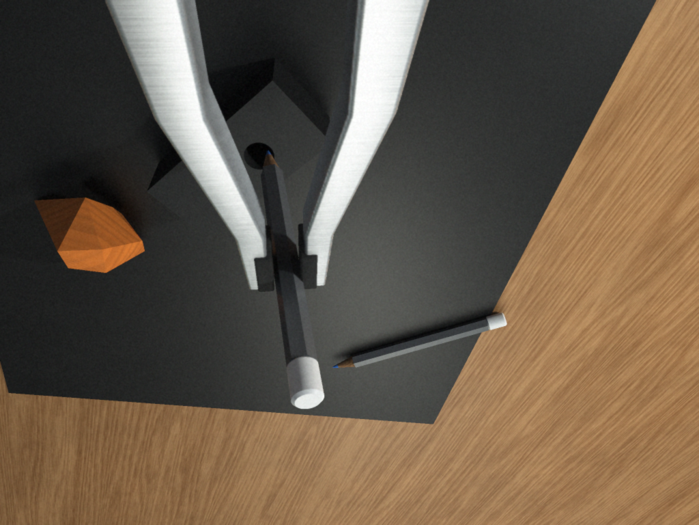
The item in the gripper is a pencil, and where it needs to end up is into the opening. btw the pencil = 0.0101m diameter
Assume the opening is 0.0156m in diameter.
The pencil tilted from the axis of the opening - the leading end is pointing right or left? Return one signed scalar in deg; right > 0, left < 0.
-8
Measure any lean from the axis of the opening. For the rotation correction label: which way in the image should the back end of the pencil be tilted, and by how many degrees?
Left, 8°
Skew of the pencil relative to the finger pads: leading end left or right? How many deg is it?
Left, 4 degrees
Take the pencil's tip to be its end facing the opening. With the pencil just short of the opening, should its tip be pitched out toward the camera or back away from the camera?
Back away from the camera
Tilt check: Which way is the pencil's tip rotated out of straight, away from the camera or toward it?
The tip is rotated 3° toward the camera.
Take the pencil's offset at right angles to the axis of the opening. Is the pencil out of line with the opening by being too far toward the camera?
Yes
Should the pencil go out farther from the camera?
Yes
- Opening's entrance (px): [259, 156]
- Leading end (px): [268, 151]
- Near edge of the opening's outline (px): [260, 142]
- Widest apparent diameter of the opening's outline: 31 px
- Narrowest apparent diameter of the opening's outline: 27 px
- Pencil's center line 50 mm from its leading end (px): [278, 218]
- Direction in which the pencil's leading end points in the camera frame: [-0.19, -0.68, 0.71]
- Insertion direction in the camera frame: [-0.06, -0.63, 0.77]
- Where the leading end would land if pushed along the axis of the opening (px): [269, 135]
